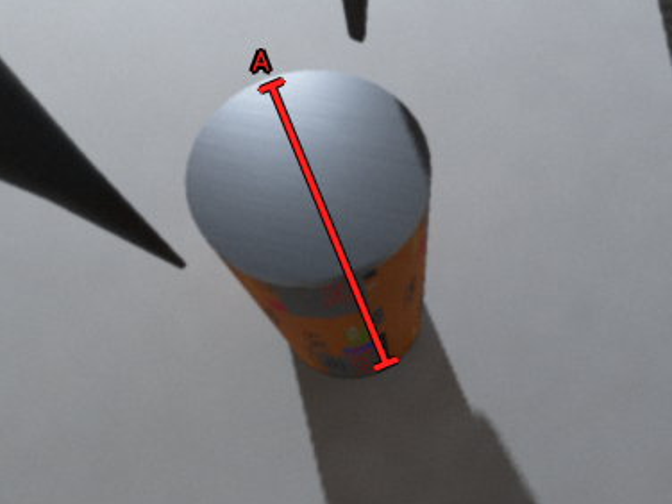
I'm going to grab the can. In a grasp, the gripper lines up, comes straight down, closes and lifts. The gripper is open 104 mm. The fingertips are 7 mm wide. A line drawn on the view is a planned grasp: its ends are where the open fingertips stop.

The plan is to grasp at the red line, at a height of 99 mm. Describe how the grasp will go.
It's held firmly, and lifts cleanly.
